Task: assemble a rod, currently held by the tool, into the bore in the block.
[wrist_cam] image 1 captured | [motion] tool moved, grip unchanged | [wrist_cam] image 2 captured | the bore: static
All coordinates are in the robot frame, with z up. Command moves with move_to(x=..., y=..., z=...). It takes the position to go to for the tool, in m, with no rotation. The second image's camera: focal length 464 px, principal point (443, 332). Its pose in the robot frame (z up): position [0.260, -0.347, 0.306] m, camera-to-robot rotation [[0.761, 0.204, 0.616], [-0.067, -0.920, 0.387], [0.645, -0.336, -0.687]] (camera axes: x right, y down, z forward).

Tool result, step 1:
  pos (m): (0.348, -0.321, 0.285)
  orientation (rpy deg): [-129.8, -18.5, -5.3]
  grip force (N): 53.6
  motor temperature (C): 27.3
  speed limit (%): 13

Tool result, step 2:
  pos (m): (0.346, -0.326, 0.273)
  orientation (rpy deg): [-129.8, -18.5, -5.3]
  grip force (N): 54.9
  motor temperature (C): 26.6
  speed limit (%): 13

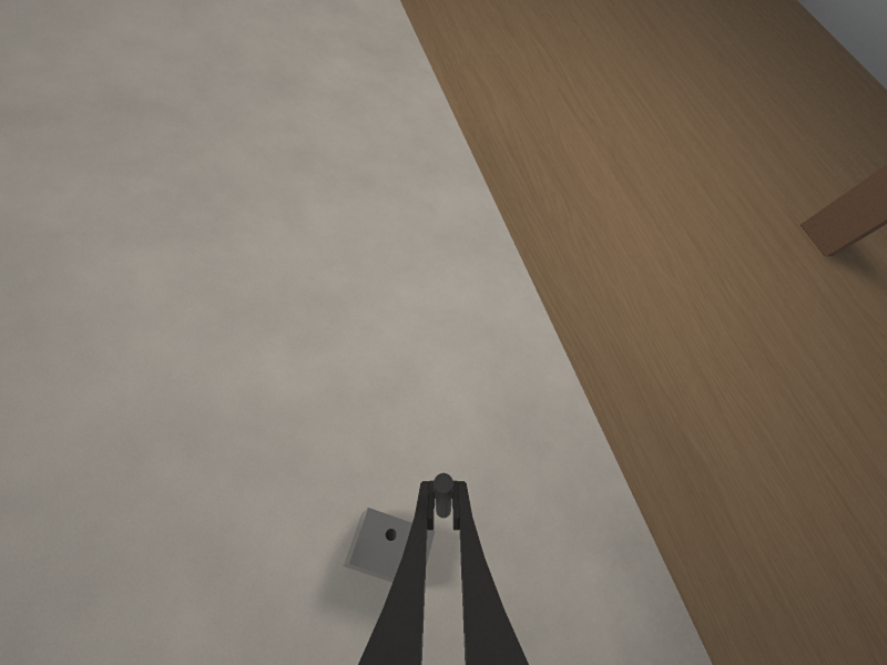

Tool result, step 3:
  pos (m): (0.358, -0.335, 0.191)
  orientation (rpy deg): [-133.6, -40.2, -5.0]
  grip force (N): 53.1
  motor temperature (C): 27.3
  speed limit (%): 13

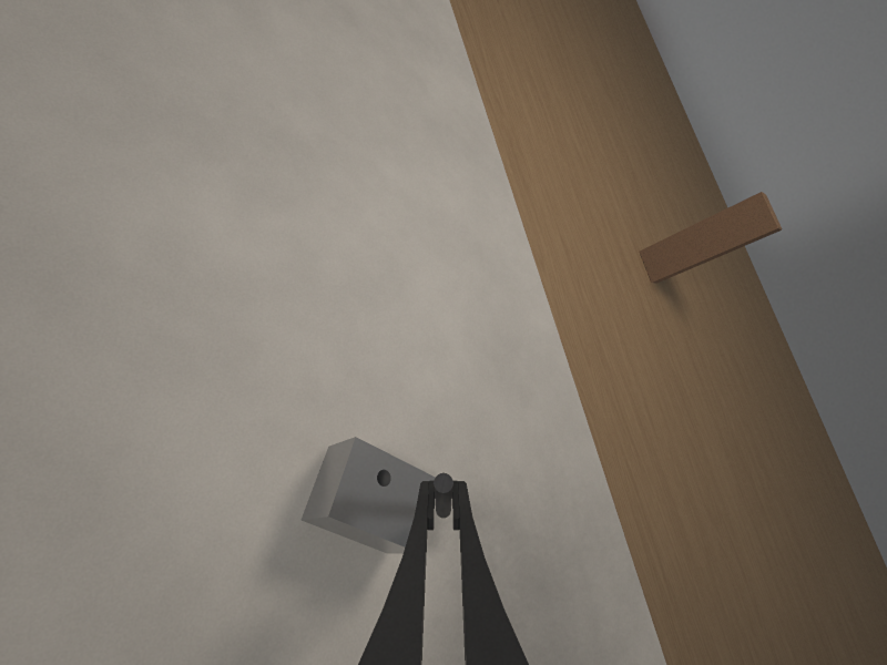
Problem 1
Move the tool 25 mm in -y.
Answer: move_to(x=0.358, y=-0.360, z=0.191)
